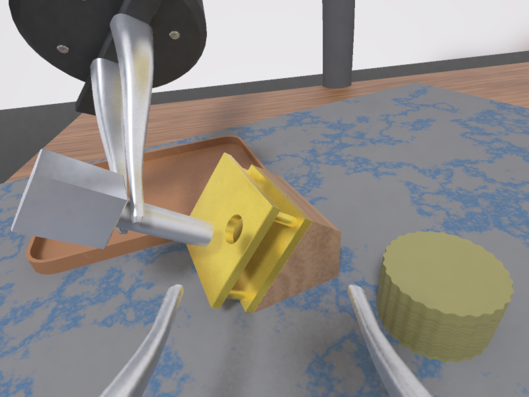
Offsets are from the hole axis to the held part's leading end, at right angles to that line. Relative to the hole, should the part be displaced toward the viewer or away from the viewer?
Toward the viewer

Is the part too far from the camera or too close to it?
Too far from the camera, by 3.1 mm.

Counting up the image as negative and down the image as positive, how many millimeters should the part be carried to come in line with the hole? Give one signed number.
-5.9 mm

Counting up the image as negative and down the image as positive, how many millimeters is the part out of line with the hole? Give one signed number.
+5.9 mm
